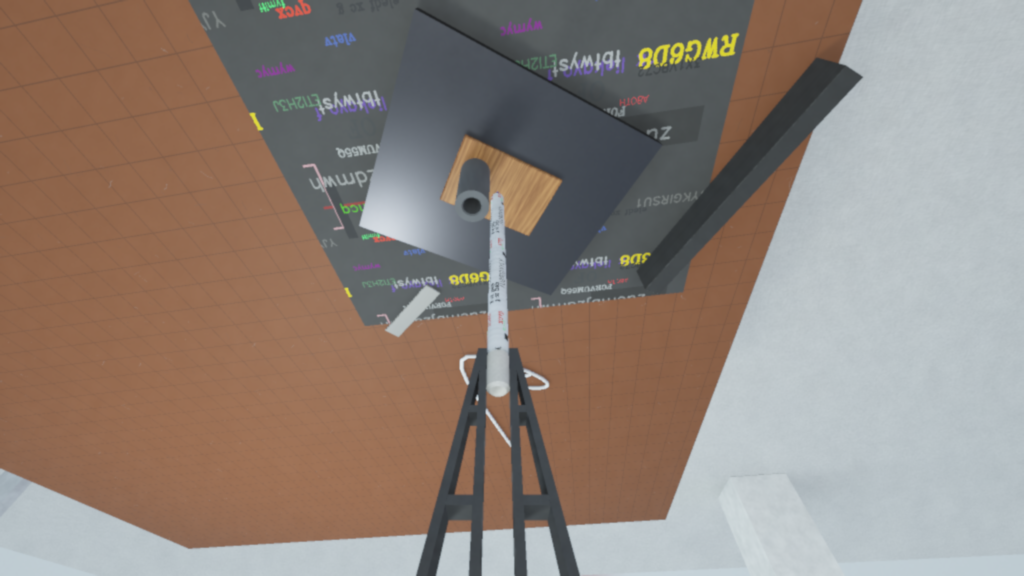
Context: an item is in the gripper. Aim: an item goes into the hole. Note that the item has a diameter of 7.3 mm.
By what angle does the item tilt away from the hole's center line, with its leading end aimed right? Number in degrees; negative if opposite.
0

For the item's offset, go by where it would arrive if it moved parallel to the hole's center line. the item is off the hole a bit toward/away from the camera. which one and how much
toward, 11.0 mm

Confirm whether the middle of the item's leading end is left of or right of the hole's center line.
right

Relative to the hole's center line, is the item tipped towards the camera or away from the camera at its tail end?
towards

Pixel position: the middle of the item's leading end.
(497, 191)

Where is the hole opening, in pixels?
(472, 206)

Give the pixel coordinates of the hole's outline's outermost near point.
(472, 198)

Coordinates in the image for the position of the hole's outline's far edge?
(471, 214)

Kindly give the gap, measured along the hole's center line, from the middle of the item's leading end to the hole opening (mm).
0.2

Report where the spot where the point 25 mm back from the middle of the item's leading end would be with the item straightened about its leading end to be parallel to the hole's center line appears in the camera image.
(497, 211)

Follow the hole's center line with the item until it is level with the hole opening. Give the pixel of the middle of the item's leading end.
(497, 191)

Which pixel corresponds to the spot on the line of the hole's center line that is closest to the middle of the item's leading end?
(472, 206)
